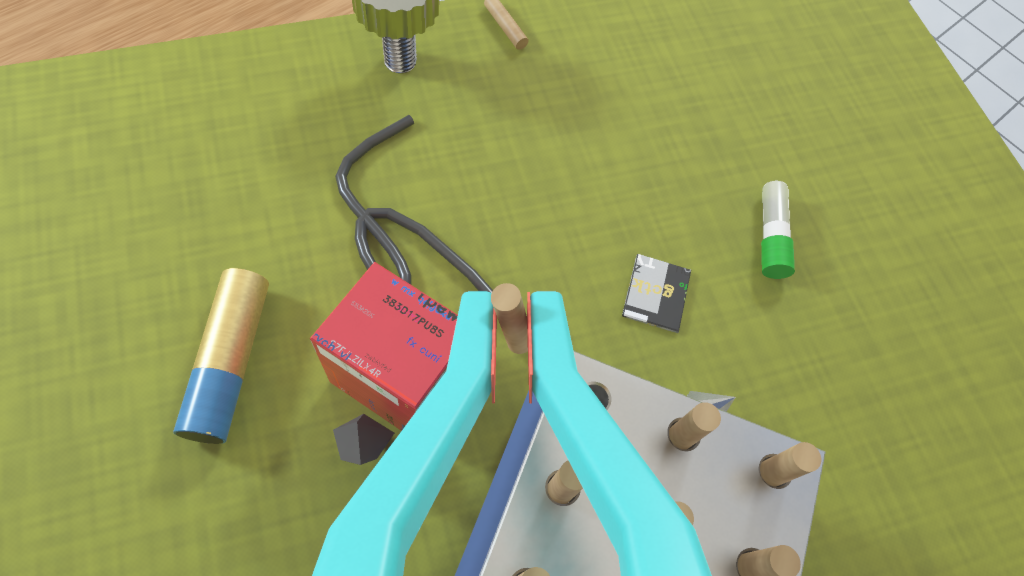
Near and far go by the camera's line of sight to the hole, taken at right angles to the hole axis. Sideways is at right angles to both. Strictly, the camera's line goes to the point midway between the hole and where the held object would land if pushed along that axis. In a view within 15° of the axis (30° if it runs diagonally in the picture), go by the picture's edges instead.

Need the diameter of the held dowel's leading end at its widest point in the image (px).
26 px
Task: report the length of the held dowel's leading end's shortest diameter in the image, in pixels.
24 px
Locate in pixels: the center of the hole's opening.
(594, 397)
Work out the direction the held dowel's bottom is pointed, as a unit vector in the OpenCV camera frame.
[0.12, 0.41, 0.91]
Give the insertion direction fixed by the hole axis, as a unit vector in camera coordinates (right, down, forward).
[-0.09, 0.42, 0.90]
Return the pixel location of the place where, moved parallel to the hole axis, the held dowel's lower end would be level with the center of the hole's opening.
(519, 345)
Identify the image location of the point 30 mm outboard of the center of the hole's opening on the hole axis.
(618, 363)
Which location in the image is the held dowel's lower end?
(520, 341)
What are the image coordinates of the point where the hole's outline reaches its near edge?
(589, 410)
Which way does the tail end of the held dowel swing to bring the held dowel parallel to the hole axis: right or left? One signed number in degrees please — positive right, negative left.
10
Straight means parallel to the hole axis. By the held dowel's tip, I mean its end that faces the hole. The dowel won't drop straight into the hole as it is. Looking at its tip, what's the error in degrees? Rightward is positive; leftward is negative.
+10°
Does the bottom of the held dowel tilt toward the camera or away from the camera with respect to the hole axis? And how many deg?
away, 6°
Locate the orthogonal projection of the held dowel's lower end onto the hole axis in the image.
(596, 395)
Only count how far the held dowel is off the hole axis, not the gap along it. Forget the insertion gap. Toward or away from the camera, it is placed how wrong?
Too far away from the camera
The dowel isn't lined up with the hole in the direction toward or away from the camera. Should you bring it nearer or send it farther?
Nearer
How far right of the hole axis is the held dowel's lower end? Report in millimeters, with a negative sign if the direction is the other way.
-25.8
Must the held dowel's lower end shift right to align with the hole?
yes
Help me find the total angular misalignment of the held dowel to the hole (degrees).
12°
